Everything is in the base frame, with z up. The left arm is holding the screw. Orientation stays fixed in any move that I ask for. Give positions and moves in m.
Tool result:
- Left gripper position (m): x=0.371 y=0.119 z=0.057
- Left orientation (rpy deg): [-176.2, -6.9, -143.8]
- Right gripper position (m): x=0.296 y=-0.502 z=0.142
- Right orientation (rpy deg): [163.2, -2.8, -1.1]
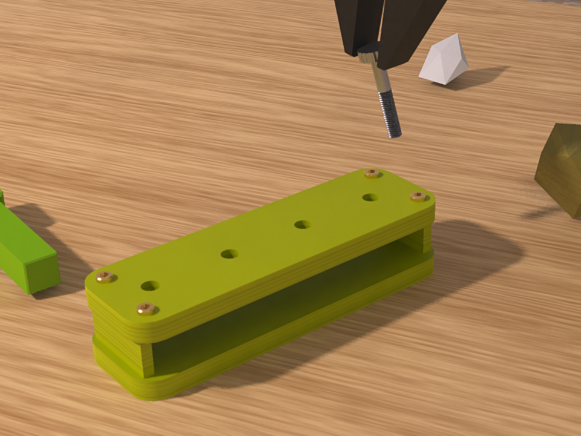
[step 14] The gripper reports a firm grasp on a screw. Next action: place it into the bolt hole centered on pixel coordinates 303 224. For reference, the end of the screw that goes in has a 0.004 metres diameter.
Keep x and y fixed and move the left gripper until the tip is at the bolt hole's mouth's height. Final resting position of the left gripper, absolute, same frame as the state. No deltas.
x=0.371 y=0.119 z=0.045
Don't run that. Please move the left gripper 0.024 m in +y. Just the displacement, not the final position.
x=0.000 y=0.024 z=0.000
